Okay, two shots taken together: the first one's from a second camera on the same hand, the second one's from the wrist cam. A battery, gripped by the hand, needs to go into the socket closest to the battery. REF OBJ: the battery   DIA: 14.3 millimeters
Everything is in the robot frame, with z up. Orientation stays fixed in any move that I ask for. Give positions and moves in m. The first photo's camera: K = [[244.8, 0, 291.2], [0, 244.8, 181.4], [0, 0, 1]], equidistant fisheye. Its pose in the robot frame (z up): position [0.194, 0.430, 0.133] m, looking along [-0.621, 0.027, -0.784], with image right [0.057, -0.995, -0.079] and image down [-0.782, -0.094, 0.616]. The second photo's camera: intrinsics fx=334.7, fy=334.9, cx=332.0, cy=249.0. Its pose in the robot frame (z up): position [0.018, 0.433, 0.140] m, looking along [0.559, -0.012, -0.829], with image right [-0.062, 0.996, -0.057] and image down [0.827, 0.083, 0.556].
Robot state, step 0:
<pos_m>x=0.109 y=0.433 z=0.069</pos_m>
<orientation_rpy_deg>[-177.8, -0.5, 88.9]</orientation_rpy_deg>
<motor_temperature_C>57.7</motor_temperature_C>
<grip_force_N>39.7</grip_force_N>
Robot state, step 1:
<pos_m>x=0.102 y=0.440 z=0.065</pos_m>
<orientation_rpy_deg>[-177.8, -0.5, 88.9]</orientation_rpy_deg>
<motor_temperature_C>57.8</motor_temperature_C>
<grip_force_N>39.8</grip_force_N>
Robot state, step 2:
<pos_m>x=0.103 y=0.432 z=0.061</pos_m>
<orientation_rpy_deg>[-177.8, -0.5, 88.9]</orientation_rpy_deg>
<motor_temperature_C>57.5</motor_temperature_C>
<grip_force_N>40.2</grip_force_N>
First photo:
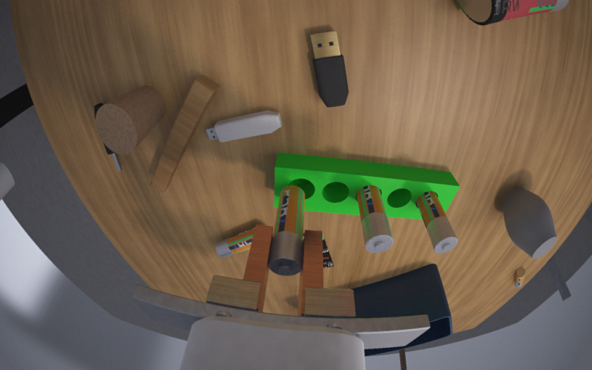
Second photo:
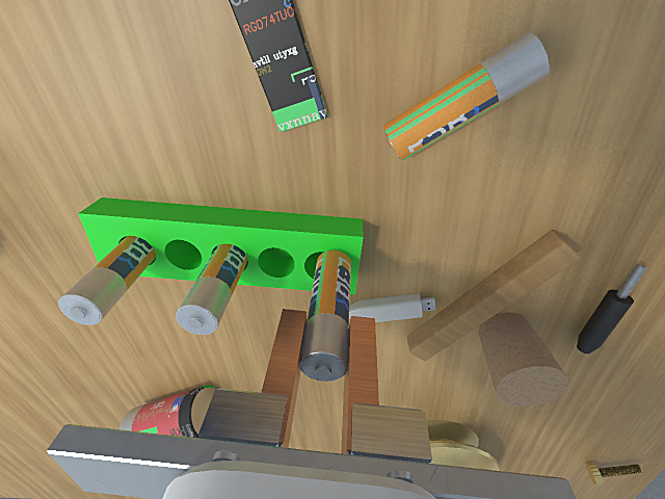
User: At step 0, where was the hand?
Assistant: x=0.109 y=0.433 z=0.069
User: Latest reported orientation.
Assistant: [-177.8, -0.5, 88.9]
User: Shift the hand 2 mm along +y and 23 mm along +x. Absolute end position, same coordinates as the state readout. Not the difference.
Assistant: x=0.126 y=0.434 z=0.061
